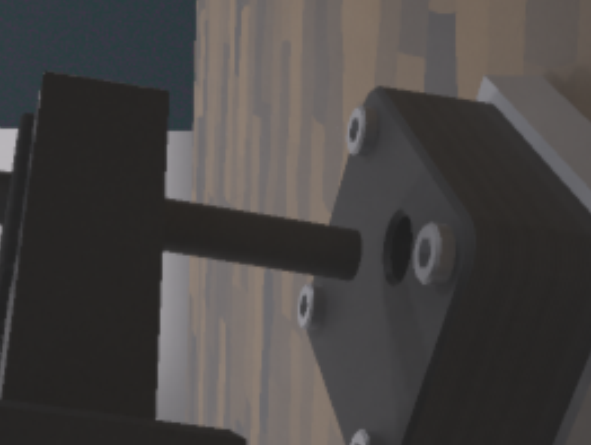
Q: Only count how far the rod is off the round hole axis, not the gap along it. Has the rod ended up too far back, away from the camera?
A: Yes
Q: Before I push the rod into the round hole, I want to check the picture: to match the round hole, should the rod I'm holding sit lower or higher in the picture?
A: higher
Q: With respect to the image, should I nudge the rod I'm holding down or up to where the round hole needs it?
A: up
